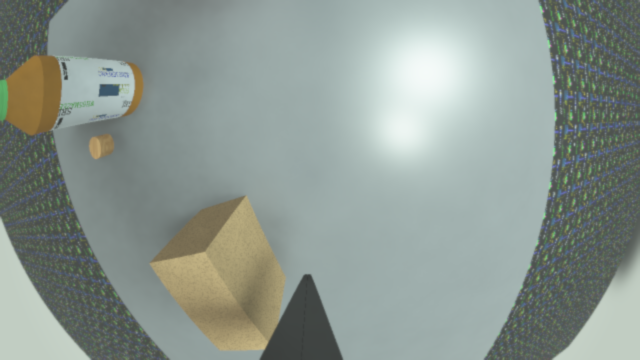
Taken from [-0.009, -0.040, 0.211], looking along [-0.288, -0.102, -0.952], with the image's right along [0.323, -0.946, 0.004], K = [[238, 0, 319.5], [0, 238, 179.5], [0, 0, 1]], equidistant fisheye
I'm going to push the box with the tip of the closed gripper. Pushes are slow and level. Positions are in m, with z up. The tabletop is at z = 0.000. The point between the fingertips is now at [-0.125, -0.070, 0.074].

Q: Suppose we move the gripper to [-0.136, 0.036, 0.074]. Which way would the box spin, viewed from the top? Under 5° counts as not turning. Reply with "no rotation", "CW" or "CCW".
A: CCW

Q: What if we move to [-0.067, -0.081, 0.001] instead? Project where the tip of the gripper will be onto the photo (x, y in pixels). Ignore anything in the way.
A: [341, 180]

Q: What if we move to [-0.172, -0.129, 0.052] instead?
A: [351, 308]

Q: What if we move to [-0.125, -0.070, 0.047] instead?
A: [309, 256]

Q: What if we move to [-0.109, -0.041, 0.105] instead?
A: [265, 278]
